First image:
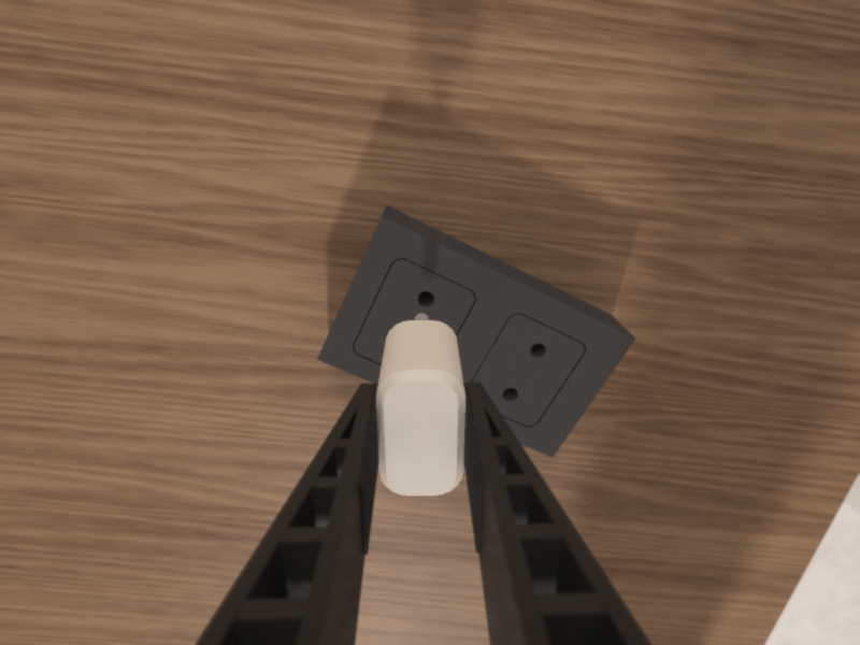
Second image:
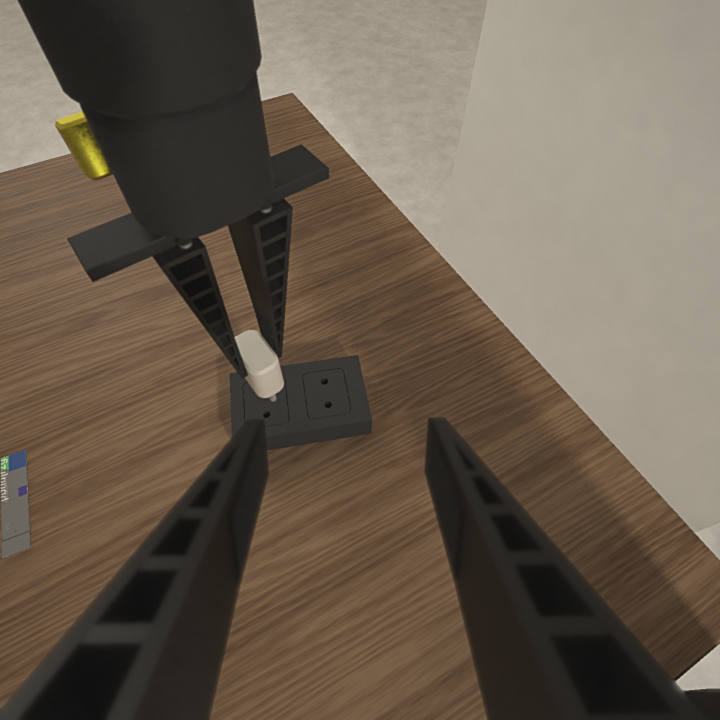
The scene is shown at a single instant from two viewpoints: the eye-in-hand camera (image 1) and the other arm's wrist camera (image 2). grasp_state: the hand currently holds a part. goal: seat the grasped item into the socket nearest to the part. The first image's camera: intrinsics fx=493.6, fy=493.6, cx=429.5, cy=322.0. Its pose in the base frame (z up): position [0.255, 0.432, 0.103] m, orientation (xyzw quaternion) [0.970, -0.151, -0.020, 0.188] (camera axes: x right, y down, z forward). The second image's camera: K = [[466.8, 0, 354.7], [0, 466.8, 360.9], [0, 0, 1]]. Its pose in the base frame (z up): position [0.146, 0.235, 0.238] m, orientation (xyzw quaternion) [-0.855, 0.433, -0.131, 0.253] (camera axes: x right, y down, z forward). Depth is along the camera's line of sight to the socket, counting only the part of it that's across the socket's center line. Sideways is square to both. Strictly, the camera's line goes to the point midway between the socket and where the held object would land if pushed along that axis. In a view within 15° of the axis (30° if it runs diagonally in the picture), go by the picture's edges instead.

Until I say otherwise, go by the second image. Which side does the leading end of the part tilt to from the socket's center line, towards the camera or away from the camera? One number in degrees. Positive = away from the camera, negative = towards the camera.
1
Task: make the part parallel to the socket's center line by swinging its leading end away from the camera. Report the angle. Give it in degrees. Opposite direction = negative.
-1
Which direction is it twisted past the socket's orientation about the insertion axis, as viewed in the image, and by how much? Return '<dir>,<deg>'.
counterclockwise,26
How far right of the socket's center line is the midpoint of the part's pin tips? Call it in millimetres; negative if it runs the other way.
3.0
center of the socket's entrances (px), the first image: (413, 323)
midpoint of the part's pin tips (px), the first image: (421, 348)
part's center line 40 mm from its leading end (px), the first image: (421, 425)
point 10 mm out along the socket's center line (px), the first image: (412, 335)
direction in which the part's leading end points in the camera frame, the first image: [-0.01, -0.38, 0.92]
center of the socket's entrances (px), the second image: (265, 402)
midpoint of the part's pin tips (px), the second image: (266, 388)
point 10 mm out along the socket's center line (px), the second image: (263, 395)
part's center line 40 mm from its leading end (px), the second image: (255, 355)
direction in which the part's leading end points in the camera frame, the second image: [-0.01, 0.54, 0.84]
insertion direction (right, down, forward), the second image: [0.00, 0.55, 0.84]
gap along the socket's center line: 17.4 mm
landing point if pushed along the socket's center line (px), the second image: (269, 401)
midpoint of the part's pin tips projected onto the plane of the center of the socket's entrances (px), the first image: (421, 326)
